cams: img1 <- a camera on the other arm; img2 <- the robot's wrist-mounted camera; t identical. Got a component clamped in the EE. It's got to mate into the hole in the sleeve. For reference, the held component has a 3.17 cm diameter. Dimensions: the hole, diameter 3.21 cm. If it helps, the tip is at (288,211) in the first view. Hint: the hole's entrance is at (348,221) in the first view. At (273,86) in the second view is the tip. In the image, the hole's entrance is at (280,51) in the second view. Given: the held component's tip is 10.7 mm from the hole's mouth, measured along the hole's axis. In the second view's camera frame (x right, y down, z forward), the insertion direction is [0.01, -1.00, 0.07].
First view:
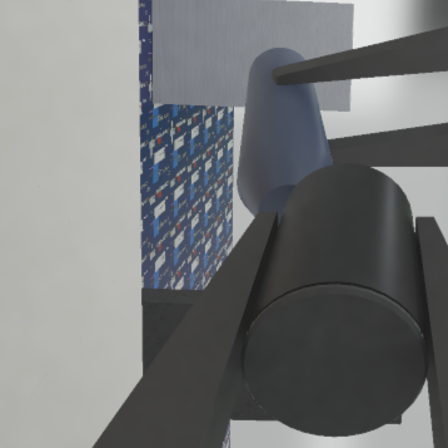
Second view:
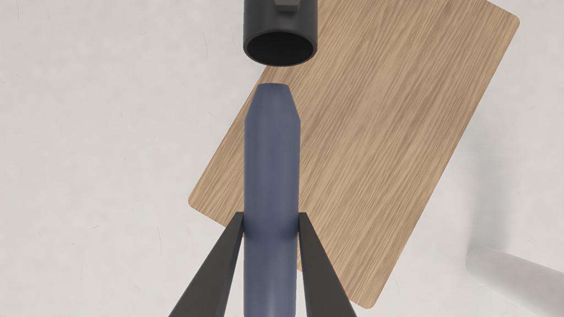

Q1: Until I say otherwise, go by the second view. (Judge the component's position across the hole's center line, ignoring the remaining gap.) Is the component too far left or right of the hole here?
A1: left
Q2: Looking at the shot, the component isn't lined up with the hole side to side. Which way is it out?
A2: Left
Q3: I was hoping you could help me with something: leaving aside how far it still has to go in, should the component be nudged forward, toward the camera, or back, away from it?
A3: forward
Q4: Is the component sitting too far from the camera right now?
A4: Yes
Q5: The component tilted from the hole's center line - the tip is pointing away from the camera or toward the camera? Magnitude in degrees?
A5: toward, 10.3°
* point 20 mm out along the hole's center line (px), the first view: (351,186)
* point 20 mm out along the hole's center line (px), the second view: (279,91)
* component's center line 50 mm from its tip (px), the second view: (271,175)
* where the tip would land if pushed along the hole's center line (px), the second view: (273,67)
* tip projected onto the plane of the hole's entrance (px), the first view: (282,231)
